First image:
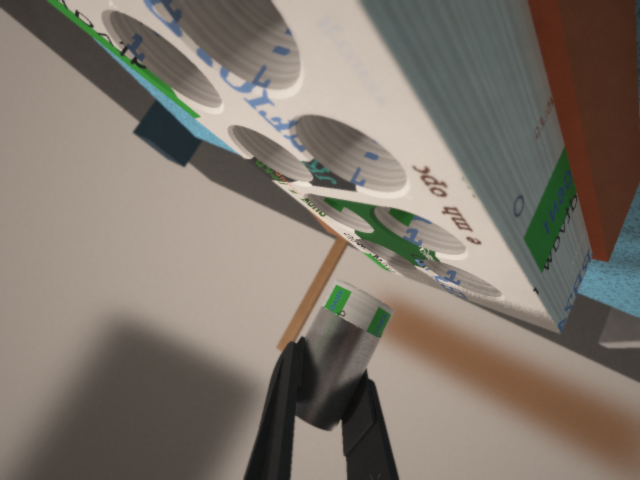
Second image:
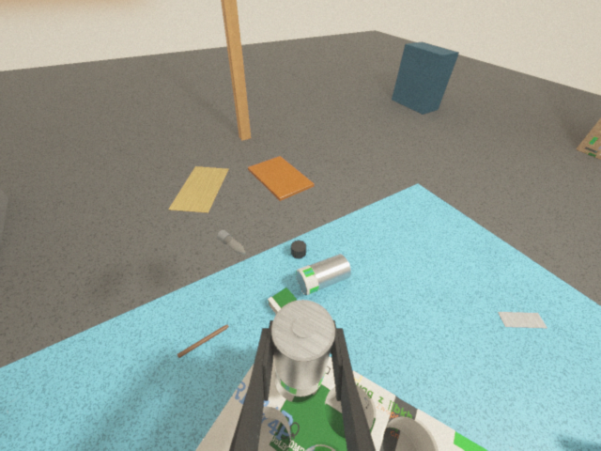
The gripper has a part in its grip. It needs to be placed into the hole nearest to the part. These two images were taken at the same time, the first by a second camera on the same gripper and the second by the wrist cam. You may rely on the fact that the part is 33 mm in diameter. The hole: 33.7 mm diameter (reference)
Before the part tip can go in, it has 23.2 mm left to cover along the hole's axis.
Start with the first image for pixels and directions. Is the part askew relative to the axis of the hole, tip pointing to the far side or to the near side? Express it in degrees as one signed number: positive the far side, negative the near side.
0.4
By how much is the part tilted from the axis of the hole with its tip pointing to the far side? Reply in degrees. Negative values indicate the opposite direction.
0.4
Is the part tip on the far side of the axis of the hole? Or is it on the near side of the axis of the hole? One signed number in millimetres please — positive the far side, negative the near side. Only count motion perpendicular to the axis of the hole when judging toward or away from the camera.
-3.1
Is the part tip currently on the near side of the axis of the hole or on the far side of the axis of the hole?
Near side
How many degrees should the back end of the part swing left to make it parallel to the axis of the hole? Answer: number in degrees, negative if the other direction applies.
0.2
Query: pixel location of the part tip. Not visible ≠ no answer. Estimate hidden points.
(364, 294)
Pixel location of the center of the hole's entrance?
(385, 256)
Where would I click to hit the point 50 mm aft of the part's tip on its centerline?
(316, 387)
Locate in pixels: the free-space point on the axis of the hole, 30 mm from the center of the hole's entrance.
(359, 307)
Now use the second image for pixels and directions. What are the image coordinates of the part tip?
(300, 368)
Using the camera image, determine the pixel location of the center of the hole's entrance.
(297, 375)
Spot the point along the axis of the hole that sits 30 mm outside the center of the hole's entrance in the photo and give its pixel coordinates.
(298, 360)
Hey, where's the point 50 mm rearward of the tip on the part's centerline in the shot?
(302, 337)
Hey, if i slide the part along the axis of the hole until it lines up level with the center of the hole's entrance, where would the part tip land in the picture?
(299, 379)
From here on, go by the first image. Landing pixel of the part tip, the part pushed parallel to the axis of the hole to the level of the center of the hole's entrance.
(385, 254)
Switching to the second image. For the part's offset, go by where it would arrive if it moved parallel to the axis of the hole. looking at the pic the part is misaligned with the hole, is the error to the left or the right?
to the right
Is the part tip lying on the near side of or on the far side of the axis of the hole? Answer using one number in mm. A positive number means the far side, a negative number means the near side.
-2.6
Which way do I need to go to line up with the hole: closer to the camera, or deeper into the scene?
Deeper into the scene.
